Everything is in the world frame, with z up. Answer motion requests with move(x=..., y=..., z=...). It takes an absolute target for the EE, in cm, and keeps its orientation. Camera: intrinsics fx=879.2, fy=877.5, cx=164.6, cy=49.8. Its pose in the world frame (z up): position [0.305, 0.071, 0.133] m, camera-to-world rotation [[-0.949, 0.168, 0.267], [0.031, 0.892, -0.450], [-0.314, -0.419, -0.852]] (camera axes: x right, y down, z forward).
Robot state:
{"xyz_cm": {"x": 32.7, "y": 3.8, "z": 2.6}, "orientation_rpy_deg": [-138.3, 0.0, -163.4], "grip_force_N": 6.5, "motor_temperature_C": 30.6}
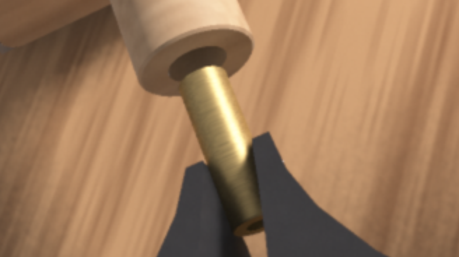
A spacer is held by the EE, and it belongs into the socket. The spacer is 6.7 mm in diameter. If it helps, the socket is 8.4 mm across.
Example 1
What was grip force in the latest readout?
6.5 N
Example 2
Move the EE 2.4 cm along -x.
move(x=30.3, y=3.8, z=2.6)
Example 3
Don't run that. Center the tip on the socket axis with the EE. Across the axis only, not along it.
move(x=32.7, y=3.8, z=2.5)
